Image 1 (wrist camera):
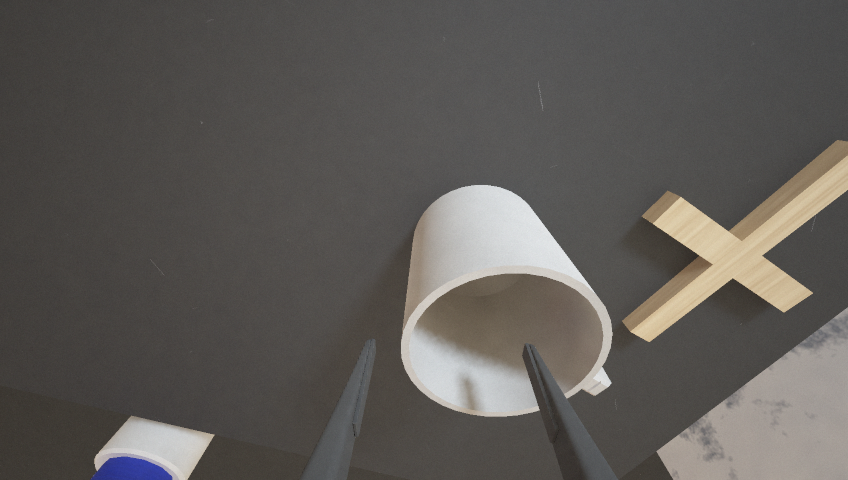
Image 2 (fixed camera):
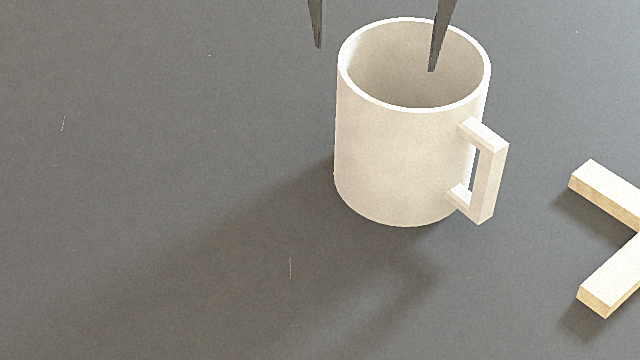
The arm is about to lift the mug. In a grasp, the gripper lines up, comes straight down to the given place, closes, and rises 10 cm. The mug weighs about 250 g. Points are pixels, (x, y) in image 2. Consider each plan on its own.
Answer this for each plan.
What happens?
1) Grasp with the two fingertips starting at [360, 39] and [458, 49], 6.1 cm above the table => The fingers miss it, and close on air.
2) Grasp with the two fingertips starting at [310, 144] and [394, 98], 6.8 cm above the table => It's held firmly, and lifts cleanly.
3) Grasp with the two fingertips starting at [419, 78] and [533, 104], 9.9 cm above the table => The fingers miss it, and close on air.
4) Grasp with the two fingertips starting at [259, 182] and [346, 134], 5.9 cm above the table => A finger hits the mug on the way in.
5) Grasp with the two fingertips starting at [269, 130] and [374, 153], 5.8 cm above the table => A finger hits the mug on the way in.
